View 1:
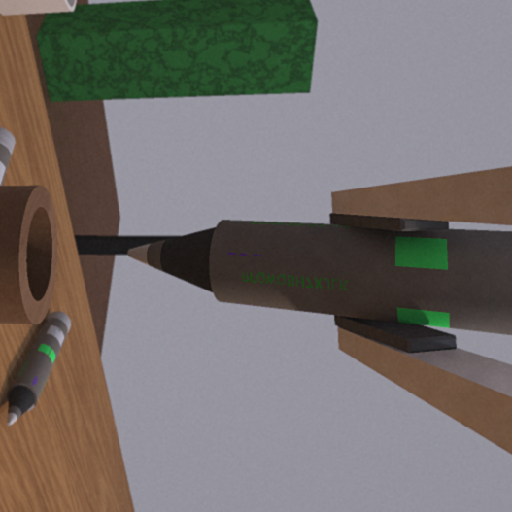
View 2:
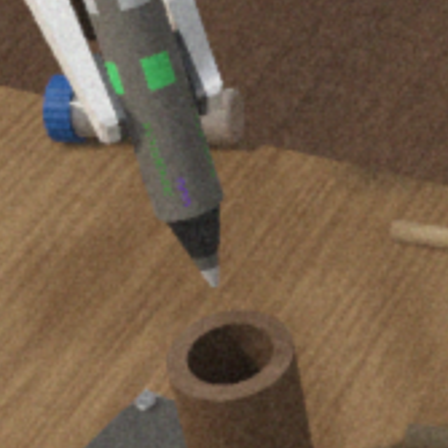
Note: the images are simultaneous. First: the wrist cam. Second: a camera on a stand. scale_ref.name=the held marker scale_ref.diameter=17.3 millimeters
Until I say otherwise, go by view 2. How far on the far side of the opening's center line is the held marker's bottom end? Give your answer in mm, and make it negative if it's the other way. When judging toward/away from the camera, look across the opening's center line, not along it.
2.6

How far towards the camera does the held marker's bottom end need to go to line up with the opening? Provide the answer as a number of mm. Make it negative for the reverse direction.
2.6

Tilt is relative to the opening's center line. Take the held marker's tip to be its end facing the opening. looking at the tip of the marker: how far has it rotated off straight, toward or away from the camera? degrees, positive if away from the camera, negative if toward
-20°

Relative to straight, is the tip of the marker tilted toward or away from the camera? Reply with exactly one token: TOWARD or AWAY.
TOWARD
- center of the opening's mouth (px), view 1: (40, 253)
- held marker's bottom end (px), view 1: (129, 253)
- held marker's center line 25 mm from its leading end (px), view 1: (234, 261)
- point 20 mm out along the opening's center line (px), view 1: (121, 254)
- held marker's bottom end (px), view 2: (215, 285)
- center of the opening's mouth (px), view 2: (230, 353)
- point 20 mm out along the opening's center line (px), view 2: (218, 298)
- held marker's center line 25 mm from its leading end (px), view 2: (187, 196)
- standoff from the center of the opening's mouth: 22.2 mm
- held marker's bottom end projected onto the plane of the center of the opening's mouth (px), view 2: (229, 346)
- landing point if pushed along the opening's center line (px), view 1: (37, 252)

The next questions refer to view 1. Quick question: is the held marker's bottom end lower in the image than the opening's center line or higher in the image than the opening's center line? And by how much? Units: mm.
0.2 mm higher
